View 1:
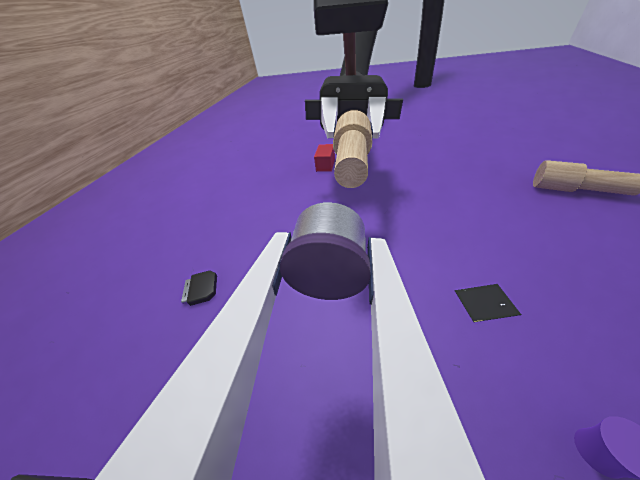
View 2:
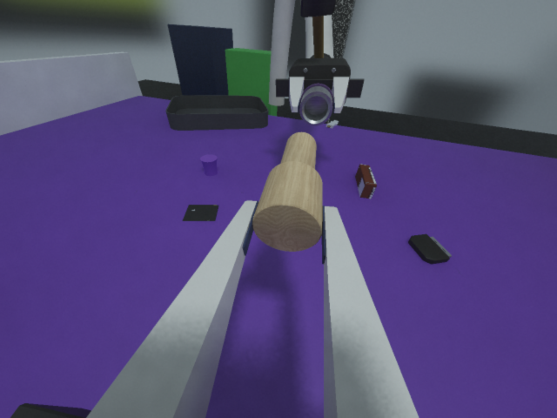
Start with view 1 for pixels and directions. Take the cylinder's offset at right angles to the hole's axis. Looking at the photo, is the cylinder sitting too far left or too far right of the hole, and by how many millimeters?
Too far right, 9 mm
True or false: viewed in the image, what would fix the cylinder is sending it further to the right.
False
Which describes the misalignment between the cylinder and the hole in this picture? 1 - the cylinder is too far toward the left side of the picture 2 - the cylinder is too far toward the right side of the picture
2
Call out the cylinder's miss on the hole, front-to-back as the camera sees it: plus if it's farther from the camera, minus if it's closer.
+6 mm
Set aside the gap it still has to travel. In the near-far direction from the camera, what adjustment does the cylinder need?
Move it nearer the camera.
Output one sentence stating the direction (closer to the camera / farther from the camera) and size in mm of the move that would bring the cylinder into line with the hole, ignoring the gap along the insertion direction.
Move it 6 mm closer to the camera.
